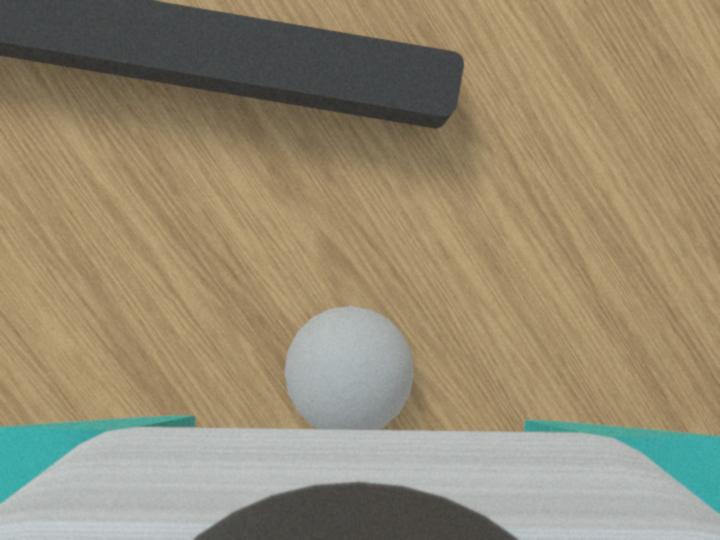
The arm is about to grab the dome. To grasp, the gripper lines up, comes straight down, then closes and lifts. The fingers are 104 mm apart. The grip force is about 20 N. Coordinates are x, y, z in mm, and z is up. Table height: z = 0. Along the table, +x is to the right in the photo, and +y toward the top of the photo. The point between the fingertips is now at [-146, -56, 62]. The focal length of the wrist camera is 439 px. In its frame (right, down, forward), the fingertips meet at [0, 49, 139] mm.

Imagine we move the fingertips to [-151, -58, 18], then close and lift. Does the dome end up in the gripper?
No.

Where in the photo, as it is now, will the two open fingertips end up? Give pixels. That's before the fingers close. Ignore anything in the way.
[224, 381] and [473, 384]

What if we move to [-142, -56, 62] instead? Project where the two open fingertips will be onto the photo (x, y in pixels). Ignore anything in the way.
[208, 423] and [536, 427]

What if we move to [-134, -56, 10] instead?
[269, 371] and [509, 374]

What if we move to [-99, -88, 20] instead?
[347, 452] and [596, 455]
